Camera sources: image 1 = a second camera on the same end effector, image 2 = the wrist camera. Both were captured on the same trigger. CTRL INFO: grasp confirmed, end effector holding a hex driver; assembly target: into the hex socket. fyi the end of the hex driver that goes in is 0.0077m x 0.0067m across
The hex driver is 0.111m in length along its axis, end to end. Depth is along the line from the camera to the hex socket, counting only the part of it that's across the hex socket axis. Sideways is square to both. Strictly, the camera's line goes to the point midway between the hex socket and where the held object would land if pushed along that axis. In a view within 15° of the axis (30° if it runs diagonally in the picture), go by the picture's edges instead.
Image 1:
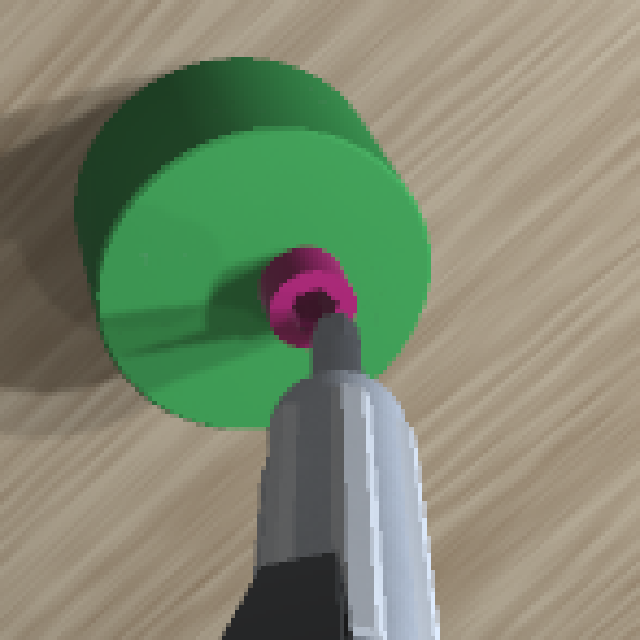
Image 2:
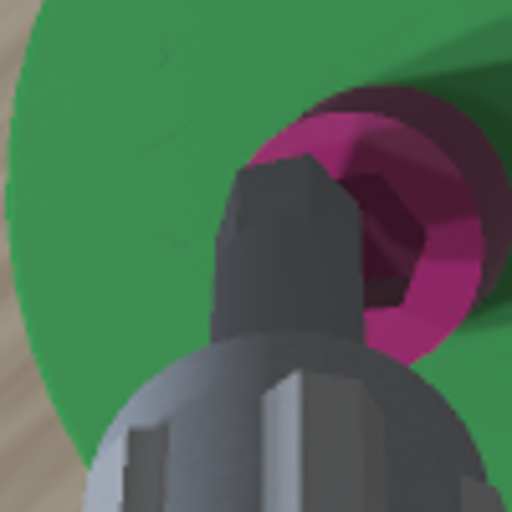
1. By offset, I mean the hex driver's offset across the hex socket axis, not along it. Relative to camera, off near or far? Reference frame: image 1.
Far

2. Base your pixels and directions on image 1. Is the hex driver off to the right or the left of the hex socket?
It's off to the right.

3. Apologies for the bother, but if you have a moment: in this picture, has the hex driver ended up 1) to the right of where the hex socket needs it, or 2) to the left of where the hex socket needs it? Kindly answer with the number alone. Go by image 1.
1

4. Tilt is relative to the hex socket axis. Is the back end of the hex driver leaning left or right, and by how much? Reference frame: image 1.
Left, 8°

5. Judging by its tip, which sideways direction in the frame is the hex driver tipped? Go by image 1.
Right

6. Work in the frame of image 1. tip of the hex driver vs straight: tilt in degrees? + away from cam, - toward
+14°
